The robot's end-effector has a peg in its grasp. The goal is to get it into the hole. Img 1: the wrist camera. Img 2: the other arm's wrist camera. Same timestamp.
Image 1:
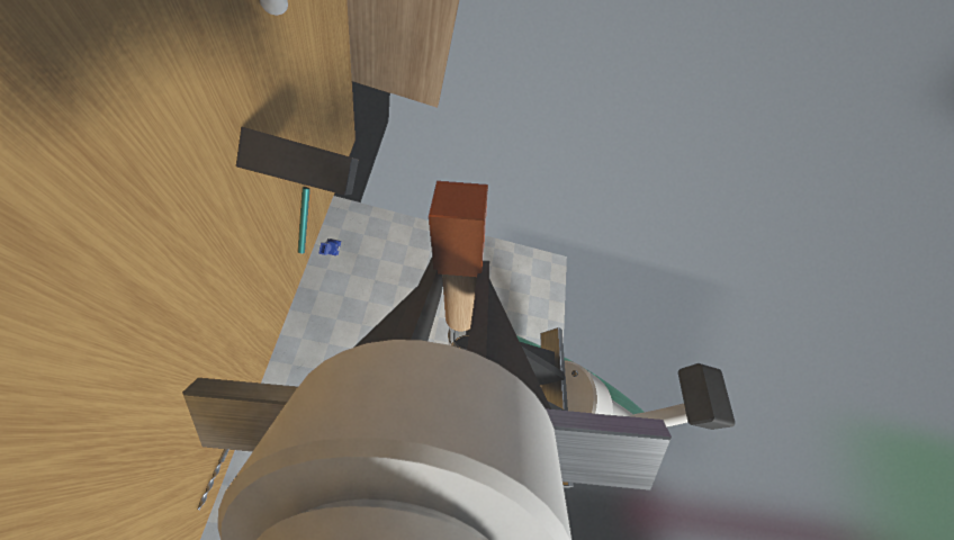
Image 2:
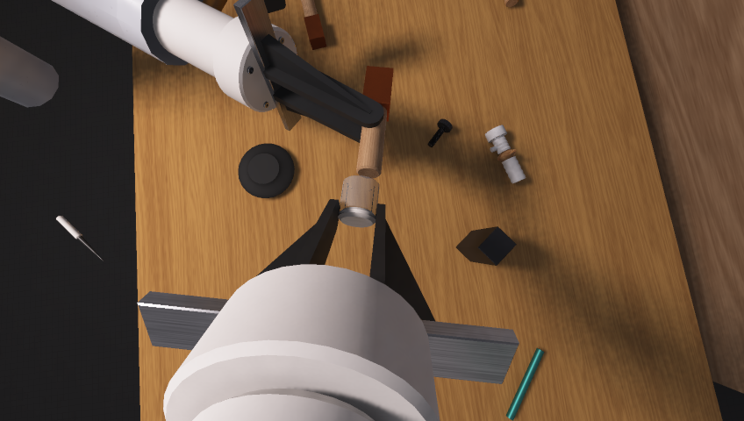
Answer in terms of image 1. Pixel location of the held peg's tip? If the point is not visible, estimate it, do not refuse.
[460, 318]
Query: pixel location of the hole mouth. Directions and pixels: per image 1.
[468, 334]
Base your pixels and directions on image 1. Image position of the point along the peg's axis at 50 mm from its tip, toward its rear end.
[460, 259]
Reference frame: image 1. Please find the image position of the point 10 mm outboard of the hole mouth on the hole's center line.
[468, 325]
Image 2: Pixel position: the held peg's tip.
[368, 173]
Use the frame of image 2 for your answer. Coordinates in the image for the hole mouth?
[361, 183]
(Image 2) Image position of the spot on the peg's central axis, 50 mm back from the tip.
[375, 113]
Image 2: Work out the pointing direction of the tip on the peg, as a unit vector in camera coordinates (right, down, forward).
[-0.10, 0.93, -0.36]
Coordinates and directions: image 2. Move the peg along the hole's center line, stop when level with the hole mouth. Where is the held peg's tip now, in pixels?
[366, 187]
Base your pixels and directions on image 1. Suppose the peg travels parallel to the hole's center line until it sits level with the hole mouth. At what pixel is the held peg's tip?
[460, 328]
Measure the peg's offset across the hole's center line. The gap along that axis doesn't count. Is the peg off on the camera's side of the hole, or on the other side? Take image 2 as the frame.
the other side
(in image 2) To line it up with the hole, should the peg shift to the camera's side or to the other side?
the camera's side
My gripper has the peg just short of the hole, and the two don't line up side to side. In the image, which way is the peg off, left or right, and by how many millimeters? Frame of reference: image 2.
Right, 3.7 mm
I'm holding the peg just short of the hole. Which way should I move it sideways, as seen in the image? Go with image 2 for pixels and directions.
Left.
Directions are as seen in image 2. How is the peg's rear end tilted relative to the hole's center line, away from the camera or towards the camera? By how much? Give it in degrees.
0°
